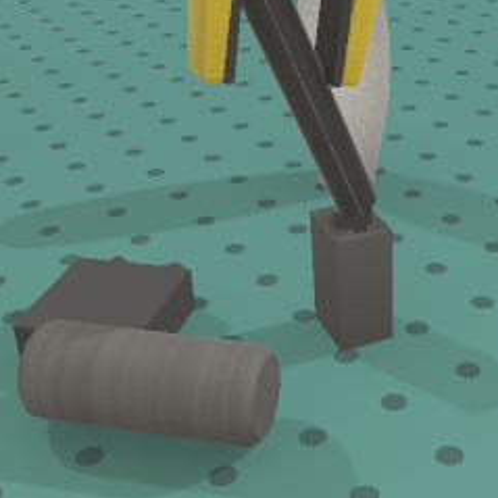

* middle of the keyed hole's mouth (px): (350,219)
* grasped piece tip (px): (356,201)
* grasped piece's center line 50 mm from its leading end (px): (286,45)
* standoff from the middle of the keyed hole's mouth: 5 mm
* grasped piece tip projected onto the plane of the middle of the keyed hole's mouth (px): (357,217)
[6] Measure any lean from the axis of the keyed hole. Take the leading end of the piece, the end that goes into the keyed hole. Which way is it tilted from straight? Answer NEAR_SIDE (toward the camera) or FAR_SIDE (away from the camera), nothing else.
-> FAR_SIDE
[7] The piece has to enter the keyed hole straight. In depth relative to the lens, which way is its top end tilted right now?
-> Toward the lens
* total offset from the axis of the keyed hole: 2 mm
